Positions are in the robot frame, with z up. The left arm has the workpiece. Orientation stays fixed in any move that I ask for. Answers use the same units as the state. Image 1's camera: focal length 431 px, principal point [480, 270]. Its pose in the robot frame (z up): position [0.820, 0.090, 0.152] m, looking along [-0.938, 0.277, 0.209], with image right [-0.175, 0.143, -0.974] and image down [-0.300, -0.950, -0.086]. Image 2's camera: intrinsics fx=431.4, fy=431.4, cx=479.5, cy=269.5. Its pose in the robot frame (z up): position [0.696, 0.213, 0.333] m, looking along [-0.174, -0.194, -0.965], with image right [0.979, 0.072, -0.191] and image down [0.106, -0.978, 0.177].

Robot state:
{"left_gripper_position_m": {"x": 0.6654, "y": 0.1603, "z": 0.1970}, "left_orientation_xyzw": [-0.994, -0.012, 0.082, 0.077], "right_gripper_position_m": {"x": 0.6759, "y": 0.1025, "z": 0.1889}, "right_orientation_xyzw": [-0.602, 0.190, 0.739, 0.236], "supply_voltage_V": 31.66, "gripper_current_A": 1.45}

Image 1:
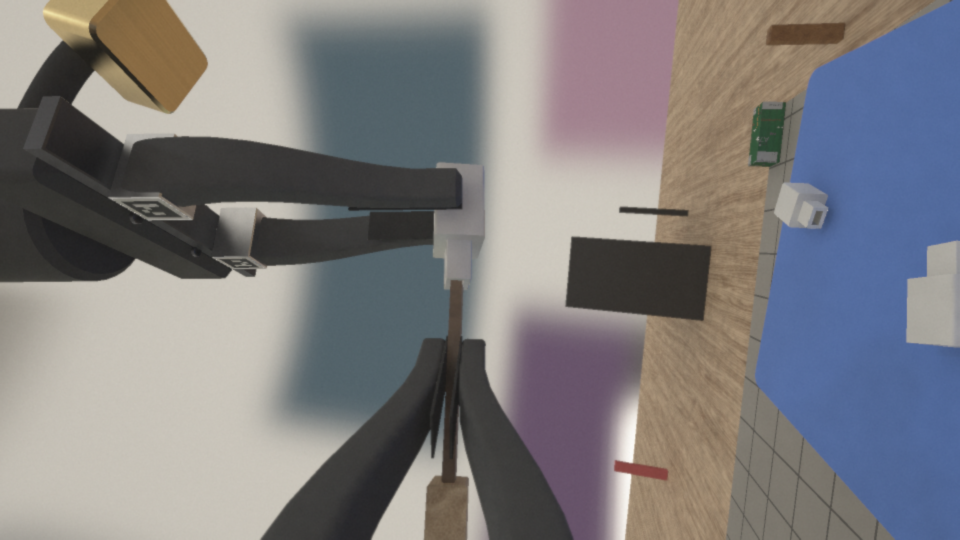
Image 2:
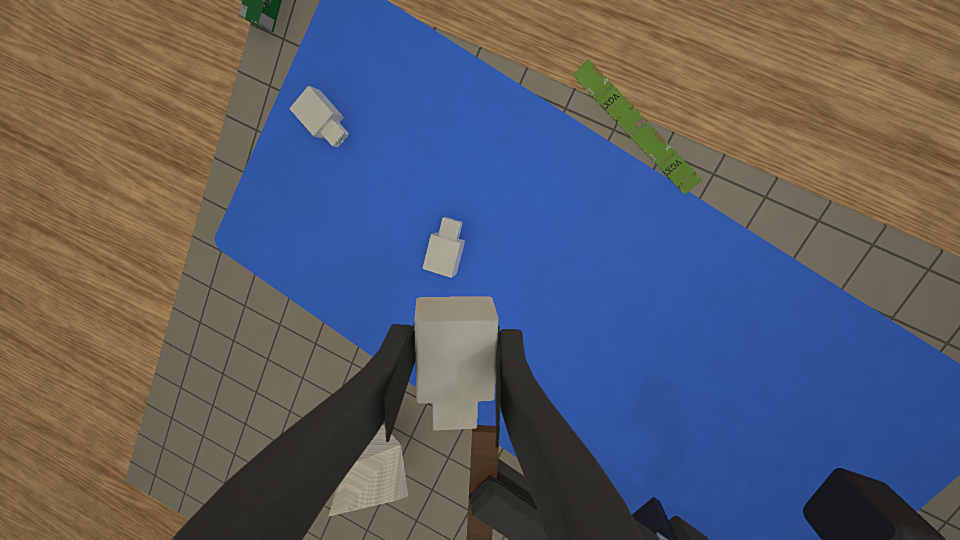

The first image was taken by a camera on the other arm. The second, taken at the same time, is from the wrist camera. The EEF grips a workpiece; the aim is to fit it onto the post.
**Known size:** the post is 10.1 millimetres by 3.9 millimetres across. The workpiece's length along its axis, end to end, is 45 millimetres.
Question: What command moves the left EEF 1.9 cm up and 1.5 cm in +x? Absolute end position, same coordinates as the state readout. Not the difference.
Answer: {"x": 0.6804, "y": 0.1603, "z": 0.2160}
